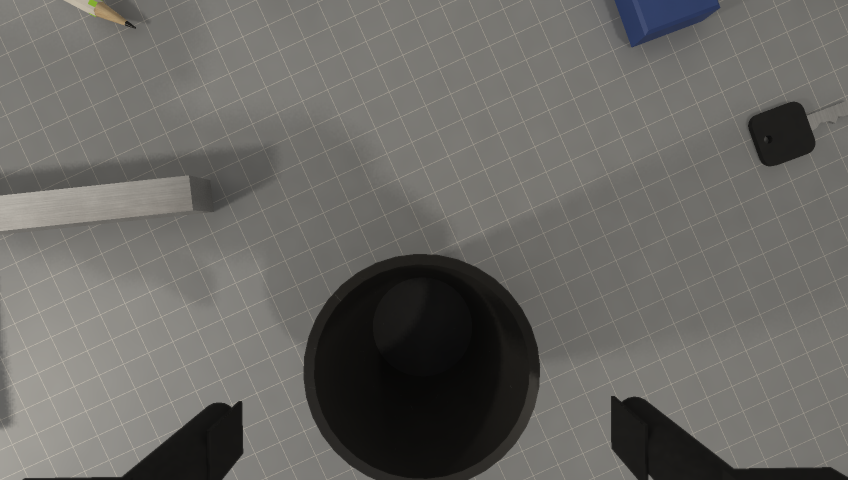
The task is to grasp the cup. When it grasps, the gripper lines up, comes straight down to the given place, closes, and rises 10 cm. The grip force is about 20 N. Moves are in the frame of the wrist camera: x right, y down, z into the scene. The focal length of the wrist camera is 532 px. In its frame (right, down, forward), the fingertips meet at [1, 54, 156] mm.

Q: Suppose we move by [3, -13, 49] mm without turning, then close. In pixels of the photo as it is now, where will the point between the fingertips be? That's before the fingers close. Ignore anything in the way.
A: [434, 346]

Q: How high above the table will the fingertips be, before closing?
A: 53 mm

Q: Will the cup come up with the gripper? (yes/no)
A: yes
